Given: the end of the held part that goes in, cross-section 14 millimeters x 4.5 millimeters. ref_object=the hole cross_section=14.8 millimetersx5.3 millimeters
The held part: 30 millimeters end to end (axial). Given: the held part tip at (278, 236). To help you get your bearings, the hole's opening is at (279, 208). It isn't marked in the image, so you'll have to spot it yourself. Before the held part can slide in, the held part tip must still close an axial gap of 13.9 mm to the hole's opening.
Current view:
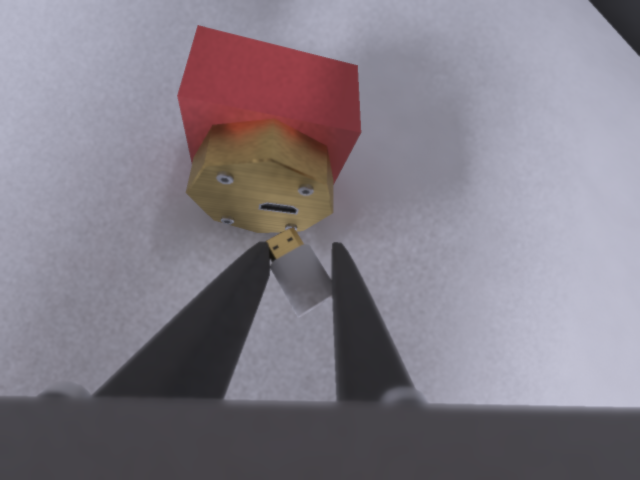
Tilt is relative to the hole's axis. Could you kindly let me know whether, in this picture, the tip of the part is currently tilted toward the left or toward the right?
The tip is tilted toward the left.
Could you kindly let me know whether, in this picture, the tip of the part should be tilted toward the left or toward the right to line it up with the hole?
The tip should be tilted toward the right.
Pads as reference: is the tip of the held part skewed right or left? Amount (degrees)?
32° left
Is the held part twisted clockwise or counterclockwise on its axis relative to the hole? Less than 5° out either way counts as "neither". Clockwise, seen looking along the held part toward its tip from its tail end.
counterclockwise
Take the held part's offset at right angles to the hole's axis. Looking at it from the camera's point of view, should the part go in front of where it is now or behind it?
behind
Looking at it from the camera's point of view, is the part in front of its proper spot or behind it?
front
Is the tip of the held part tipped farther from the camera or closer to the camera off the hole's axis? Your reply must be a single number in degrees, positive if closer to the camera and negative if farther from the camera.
0
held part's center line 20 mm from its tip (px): (304, 280)
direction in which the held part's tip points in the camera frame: [-0.52, -0.81, 0.27]
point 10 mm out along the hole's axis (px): (277, 230)
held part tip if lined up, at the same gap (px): (276, 238)
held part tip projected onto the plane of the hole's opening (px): (280, 204)
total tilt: 33°
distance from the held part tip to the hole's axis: 3 mm
